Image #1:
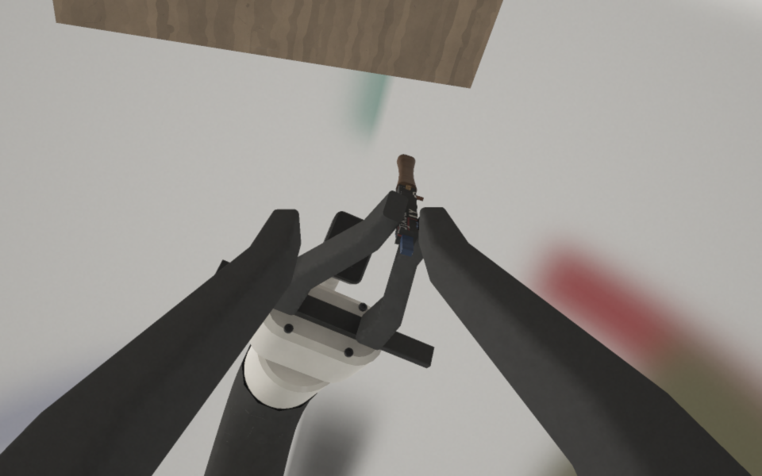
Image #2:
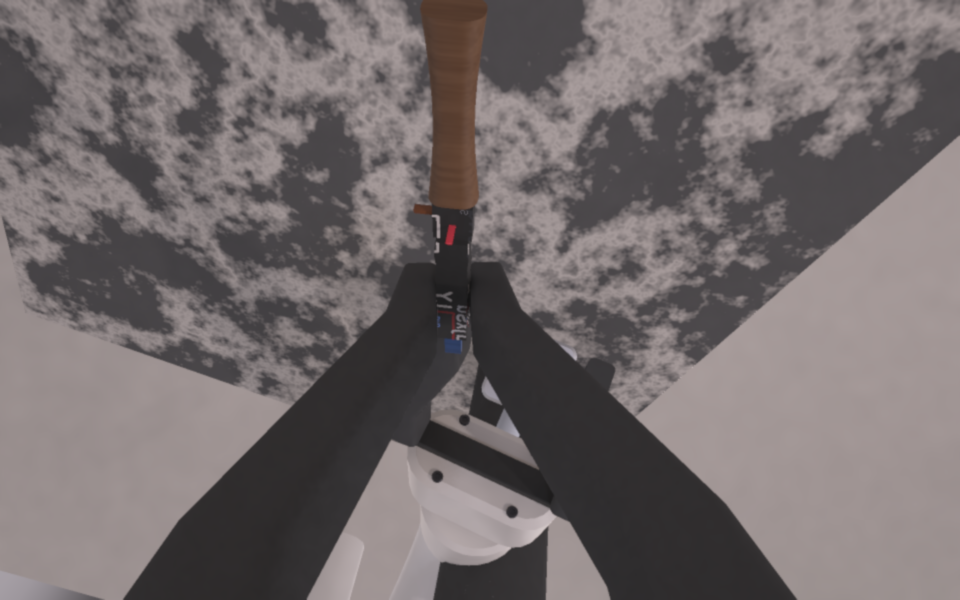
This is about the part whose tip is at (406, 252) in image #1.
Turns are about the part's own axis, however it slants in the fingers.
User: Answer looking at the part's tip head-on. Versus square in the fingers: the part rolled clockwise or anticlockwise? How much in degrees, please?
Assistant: Anticlockwise, 9°
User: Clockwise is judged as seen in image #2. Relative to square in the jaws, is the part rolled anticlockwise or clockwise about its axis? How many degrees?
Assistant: Clockwise, 9°
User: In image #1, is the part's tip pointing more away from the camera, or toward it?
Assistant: Toward
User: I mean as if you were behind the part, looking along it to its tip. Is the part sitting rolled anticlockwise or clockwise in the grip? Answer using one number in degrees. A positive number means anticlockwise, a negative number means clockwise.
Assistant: -9
